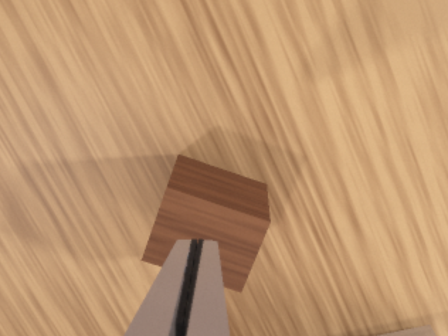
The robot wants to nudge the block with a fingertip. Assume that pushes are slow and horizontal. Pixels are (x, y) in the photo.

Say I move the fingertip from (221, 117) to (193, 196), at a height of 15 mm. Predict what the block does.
It slides, and turns counterclockwise by about 25° (seen from above).
